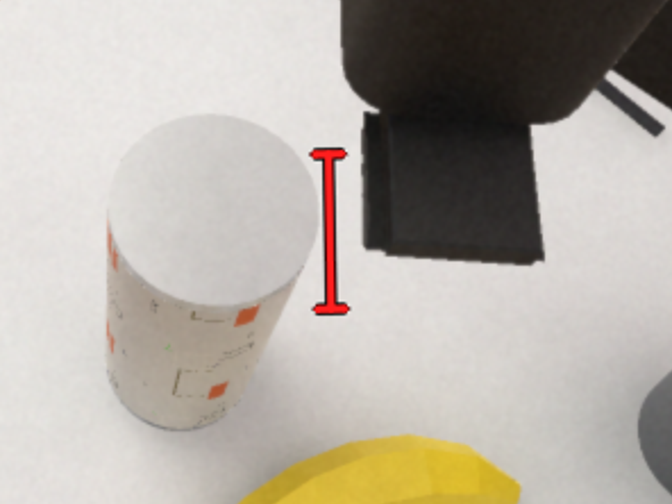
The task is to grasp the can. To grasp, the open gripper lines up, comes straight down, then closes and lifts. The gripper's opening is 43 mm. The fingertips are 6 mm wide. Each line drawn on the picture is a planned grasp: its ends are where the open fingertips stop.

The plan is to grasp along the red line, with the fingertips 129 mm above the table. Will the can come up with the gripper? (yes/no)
no
